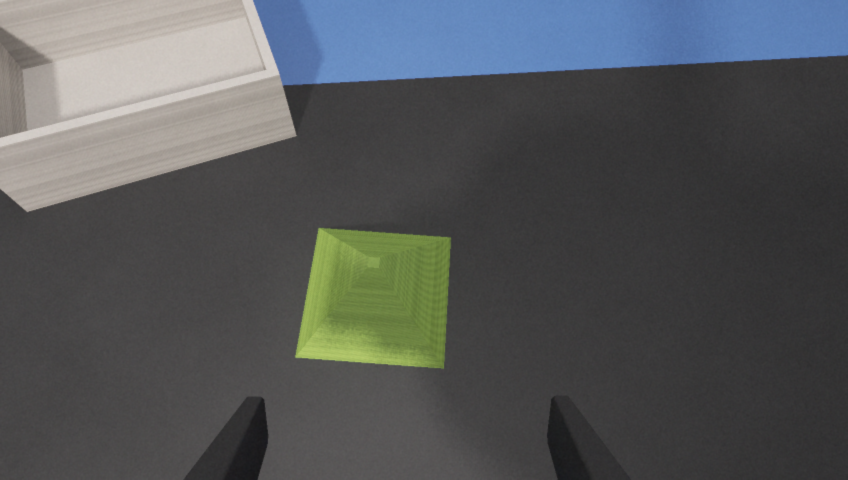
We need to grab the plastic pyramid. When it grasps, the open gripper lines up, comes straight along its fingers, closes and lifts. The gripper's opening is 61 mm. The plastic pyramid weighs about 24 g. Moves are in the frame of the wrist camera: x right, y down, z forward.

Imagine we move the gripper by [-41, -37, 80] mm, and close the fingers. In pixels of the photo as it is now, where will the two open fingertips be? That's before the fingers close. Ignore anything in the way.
[213, 244] and [384, 244]

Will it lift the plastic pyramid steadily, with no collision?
No.

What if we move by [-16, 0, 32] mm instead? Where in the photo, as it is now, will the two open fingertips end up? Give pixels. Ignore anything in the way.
[240, 380] and [464, 379]
